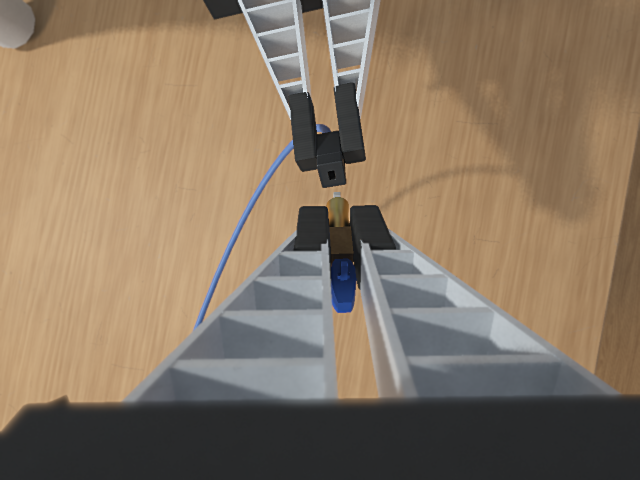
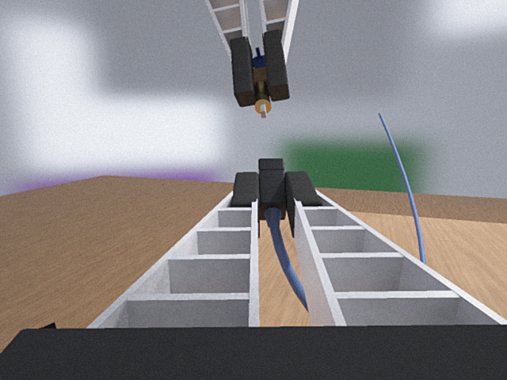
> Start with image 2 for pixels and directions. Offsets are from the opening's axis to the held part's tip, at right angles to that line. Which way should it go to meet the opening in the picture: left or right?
Right
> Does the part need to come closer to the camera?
No.
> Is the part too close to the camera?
Yes.
